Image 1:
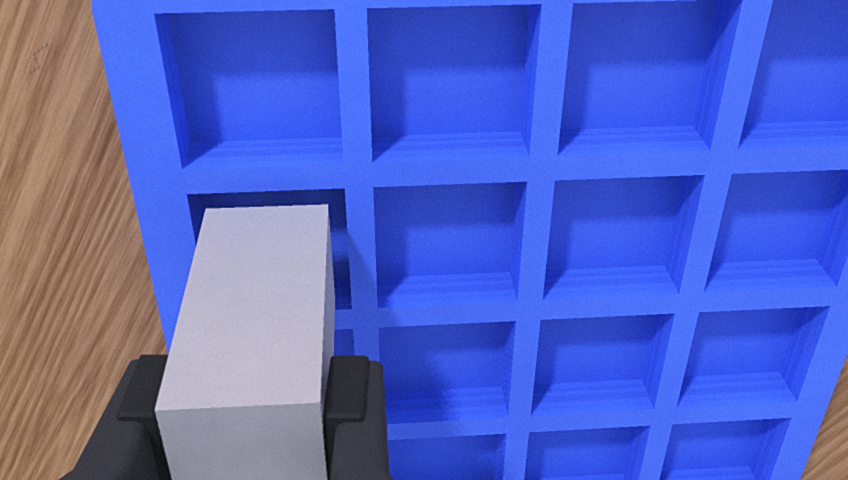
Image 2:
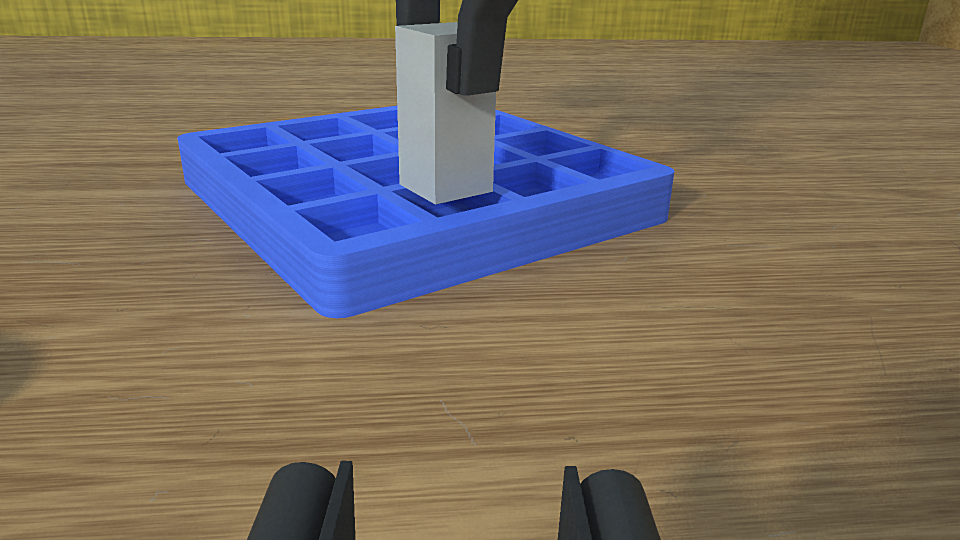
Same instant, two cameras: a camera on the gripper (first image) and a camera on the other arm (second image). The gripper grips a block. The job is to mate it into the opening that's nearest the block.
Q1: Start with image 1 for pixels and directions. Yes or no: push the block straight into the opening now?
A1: Yes. It's lined up and straight, so push it straight in.
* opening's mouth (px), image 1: [273, 254]
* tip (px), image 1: [273, 255]
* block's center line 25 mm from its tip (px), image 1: [263, 333]
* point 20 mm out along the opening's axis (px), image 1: [267, 314]
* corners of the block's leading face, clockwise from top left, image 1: [205, 208], [328, 204], [335, 298], [221, 303]
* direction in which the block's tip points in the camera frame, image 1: [-0.07, -0.57, 0.82]
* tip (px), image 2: [445, 188]
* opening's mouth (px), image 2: [450, 195]
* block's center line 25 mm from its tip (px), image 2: [445, 120]
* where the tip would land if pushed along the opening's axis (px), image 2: [445, 196]
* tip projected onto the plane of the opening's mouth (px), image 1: [274, 246]
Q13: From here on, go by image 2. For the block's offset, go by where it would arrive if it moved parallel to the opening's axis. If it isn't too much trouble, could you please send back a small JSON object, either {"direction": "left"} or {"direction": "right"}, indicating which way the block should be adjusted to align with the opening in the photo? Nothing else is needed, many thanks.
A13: {"direction": "right"}
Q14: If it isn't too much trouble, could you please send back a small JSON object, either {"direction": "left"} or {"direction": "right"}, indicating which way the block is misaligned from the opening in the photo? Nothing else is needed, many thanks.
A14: {"direction": "left"}
